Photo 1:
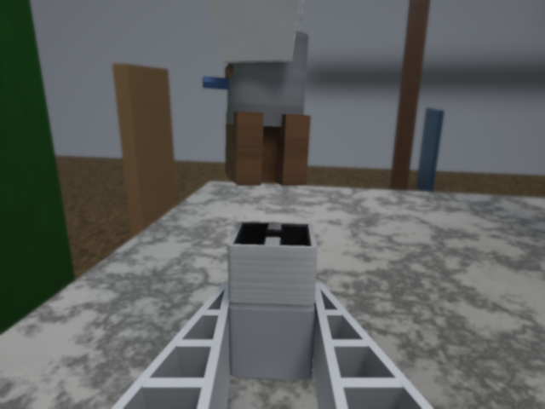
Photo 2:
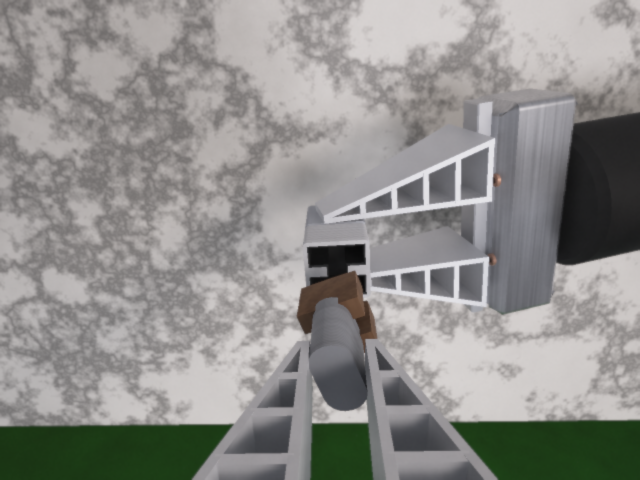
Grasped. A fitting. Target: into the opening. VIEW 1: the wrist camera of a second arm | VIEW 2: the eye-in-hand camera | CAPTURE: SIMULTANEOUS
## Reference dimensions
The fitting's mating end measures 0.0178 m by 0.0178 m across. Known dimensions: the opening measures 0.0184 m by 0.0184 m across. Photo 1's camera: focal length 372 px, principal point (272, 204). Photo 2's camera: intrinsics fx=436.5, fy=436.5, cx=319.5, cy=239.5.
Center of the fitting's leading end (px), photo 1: (263, 180)
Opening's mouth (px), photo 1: (273, 233)
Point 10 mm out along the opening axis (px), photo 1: (274, 197)
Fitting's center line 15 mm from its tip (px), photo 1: (265, 122)
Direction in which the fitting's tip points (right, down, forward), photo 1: [-0.05, 0.98, 0.21]
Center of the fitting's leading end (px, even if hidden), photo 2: (338, 301)
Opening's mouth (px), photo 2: (337, 271)
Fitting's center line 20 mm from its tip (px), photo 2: (338, 338)
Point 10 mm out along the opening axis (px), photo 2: (338, 285)
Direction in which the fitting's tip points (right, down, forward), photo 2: [0.04, -0.38, 0.92]
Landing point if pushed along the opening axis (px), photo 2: (337, 278)
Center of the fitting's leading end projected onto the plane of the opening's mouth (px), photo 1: (262, 232)
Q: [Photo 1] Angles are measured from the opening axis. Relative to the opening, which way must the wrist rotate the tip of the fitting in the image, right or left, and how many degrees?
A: Right, 2 degrees
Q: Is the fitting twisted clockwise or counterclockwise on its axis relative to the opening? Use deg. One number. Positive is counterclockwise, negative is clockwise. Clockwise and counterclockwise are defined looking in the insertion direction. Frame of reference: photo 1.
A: 18
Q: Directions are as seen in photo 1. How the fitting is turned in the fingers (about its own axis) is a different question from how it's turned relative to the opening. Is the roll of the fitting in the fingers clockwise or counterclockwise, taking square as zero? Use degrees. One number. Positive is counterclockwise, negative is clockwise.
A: 20
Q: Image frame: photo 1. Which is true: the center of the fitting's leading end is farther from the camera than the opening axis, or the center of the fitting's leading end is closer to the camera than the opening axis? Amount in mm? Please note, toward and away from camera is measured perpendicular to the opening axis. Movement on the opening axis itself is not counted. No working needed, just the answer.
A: 0 mm
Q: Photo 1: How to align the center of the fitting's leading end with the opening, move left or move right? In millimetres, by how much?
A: 3 mm right
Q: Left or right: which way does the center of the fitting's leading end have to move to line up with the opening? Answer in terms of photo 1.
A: Right
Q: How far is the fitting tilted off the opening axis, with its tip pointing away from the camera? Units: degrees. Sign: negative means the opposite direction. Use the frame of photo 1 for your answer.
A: -1
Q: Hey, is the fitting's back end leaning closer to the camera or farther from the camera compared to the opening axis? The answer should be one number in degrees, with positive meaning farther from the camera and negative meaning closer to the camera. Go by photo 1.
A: 1
